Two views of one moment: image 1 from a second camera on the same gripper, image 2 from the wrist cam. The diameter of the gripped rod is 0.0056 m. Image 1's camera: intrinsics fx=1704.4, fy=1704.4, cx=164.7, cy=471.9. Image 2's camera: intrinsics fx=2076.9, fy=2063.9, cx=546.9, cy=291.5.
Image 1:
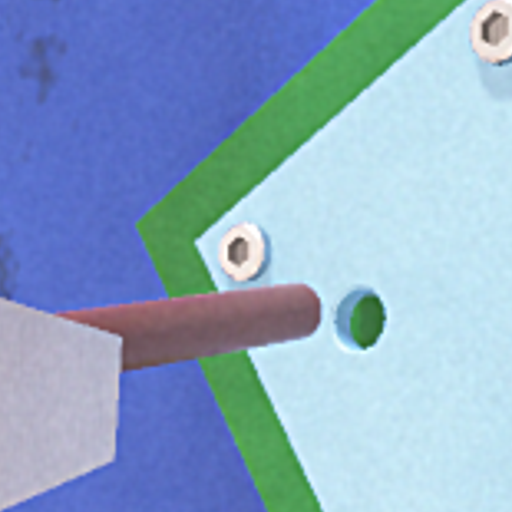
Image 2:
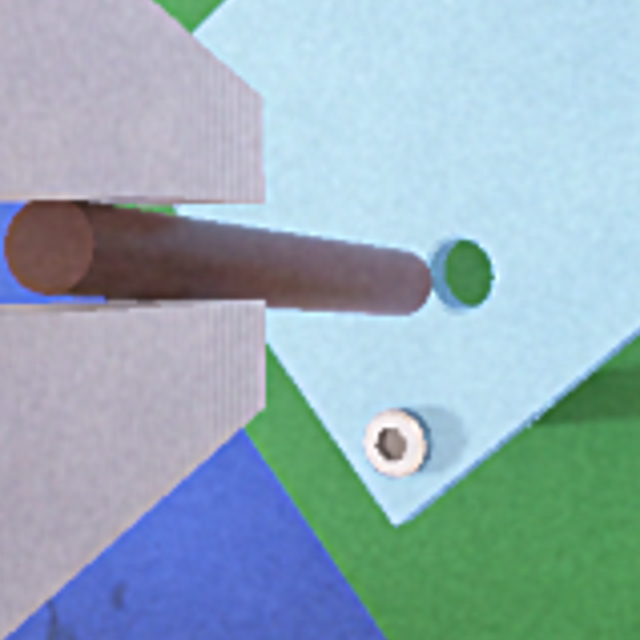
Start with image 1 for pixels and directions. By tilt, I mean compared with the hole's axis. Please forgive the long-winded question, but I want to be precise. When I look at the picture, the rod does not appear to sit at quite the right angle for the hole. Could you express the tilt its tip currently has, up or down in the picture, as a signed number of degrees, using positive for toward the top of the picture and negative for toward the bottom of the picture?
+8°
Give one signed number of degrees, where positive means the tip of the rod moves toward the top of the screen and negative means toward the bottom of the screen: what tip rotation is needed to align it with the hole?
-8
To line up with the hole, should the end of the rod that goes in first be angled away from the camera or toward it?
toward
